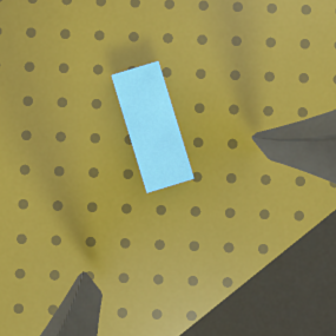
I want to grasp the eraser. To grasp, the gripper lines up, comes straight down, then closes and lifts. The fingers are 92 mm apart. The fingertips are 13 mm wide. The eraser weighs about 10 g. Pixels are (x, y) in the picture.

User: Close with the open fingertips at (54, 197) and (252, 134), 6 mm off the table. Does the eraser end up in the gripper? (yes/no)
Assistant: yes
